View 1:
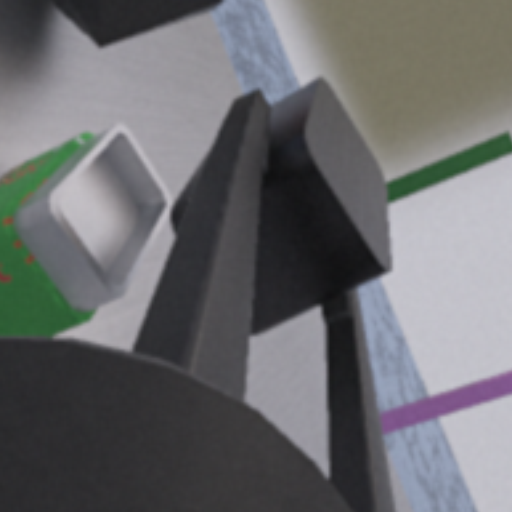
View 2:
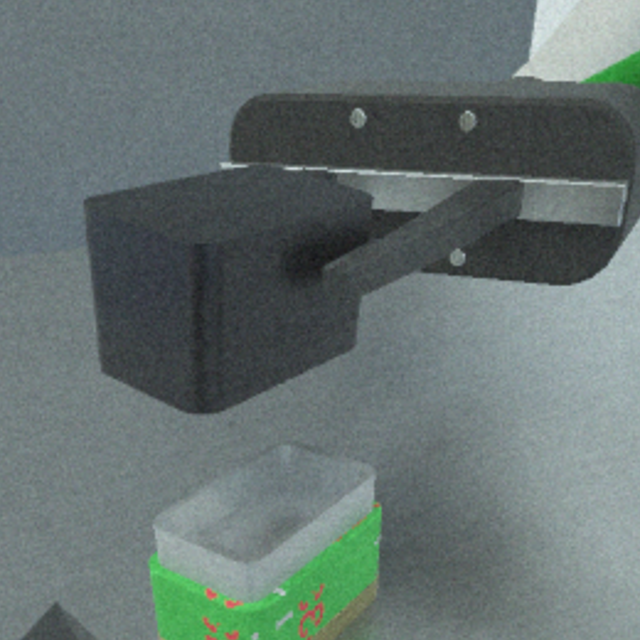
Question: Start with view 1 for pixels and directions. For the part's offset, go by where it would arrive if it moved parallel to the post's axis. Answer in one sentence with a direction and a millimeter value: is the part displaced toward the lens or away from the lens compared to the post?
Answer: It is displaced 2.4 mm toward the lens.
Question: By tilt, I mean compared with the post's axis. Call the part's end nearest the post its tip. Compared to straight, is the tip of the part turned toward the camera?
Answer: No
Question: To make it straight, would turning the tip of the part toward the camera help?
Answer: Yes
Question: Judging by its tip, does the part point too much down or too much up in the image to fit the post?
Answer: down
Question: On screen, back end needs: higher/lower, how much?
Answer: Lower, 5°
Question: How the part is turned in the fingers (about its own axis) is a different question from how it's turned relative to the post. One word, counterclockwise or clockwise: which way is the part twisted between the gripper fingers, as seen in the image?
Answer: clockwise
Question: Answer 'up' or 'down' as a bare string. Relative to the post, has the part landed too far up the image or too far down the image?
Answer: down
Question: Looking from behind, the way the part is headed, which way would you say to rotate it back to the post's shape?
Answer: Counterclockwise.
